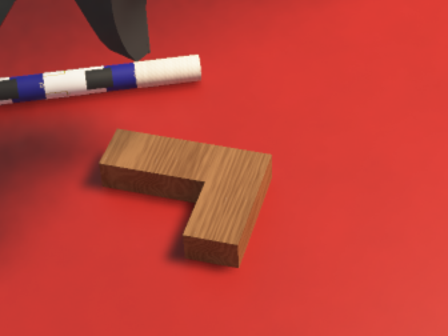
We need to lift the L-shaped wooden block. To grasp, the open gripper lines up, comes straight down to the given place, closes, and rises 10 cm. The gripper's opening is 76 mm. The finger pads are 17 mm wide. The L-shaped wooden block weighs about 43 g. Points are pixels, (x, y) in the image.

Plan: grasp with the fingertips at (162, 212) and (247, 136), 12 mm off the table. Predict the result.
It's held firmly, and lifts cleanly.
